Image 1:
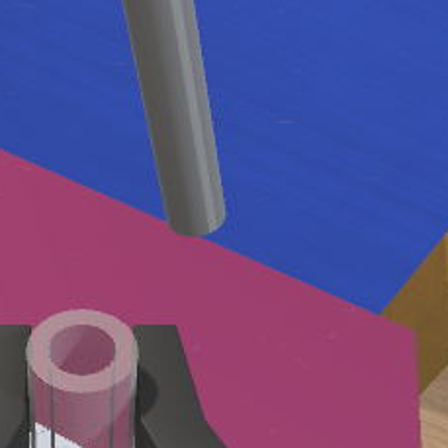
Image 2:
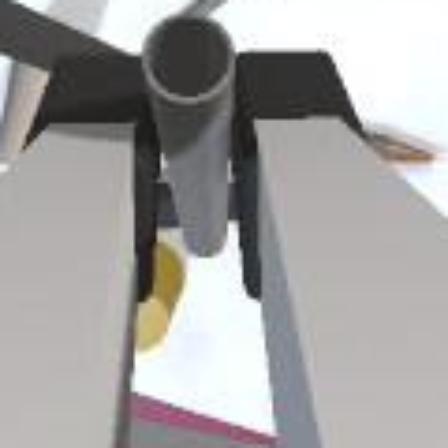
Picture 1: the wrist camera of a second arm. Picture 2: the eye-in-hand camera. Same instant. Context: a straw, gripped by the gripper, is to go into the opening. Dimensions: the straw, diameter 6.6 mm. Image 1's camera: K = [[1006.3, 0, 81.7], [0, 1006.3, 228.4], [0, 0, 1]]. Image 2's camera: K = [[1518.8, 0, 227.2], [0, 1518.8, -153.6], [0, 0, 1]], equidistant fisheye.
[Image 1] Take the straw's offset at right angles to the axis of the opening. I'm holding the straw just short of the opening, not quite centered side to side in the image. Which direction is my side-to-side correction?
Leftward.

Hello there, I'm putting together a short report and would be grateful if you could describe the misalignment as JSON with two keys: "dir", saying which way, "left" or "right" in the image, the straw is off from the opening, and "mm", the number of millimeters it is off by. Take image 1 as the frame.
{"dir": "right", "mm": 13}

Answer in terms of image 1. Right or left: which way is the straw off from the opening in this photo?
It's off to the right.

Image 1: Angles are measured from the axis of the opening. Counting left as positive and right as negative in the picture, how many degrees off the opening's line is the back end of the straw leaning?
12°

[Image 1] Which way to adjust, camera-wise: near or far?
Near.

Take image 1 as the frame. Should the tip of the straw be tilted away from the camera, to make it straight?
No
